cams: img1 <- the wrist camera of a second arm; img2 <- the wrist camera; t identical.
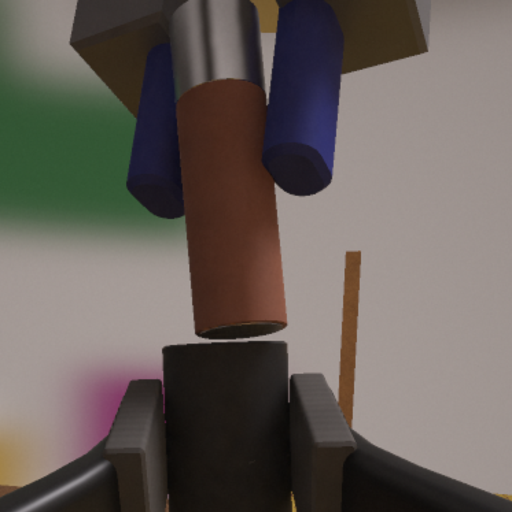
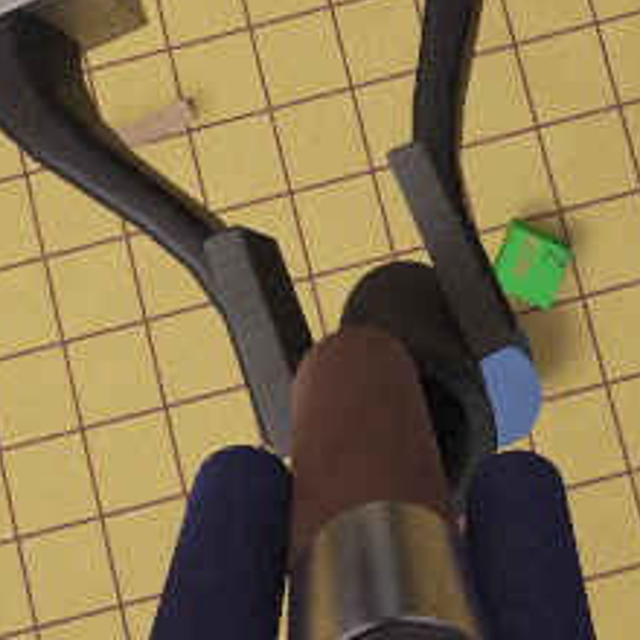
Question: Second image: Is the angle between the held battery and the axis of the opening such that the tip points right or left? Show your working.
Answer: Tip at [355, 388]
30 mm back along its center line: [375, 545]
If it were straight, that would be at [340, 514]
The difference has a component of 36.3 px right
At about 12.03 px/mm, that's 36.3 / 12.03 = 3.0 mm
Its rear end leans asin(3.0 / 30) = 6° that way, so its tip points left
So: Left
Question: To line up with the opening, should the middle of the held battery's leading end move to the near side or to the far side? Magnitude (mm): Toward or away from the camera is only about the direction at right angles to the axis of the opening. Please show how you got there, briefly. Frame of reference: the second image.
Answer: The second image: tip at [355, 388], opening at [407, 441]
The first image: tip at [241, 332], opening at [224, 344]
Let g be the gap along the axis, d the offset away from the second image's camera, and s the offset to the right in the second image
s ≈ -6.2 mm
In the second image it looks -5.7 mm out along the axis: 0.36 g + 0.93 d + 0.06 s = -5.7
In the first image it looks 1.7 mm out along the axis: 1.0 g - 0.03 d - 0.01 s = 1.7
Solving: g = 1.4 mm, d = -6.3 mm
So: Far side, 6.3 mm
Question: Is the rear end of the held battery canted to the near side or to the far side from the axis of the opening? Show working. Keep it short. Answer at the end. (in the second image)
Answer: Tip at [355, 388]
30 mm back along its center line: [375, 545]
If it were straight, that would be at [340, 514]
The difference has a component of 31.6 px to the far side
At about 12.78 px/mm, that's 31.6 / 12.78 = 2.5 mm
Its rear end leans asin(2.5 / 30) = 5° that way, so its tip points to the near side
So: Far side
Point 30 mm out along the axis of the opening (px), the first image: [218, 161]
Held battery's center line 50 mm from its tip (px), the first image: [213, 21]
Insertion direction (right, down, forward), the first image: [0.04, 1.00, 0.07]
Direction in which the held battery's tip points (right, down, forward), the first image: [0.08, 1.00, -0.05]
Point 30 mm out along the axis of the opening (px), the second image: [411, 585]
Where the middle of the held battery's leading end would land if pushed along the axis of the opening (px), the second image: [356, 383]
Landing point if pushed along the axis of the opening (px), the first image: [241, 341]
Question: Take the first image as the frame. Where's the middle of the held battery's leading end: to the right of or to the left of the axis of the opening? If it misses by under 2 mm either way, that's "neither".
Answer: Right
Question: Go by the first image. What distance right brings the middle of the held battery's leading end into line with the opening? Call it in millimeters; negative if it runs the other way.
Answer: -2.8
